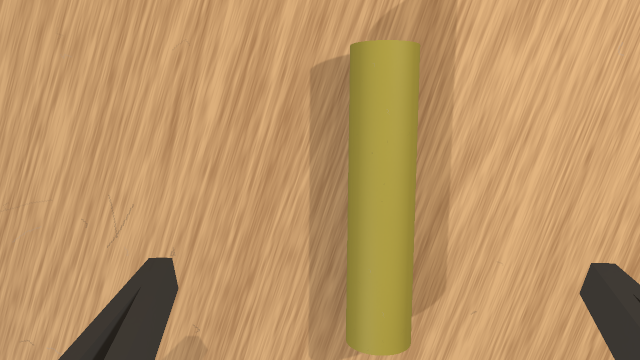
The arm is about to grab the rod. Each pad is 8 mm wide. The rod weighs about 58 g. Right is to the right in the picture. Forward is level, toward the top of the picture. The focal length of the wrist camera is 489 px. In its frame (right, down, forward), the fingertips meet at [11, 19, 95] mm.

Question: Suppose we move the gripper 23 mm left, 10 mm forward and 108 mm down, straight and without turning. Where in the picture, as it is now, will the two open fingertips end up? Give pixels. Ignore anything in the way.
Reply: [201, 167] and [393, 169]

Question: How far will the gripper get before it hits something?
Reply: About 93 mm

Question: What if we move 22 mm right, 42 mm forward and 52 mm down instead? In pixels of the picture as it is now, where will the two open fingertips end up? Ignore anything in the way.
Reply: [301, 76] and [577, 78]

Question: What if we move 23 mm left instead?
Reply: [57, 272] and [463, 277]

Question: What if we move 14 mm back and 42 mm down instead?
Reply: [223, 275] and [503, 278]

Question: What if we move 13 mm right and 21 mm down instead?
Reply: [259, 246] and [596, 250]

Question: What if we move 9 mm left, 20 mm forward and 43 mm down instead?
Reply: [189, 156] and [475, 159]
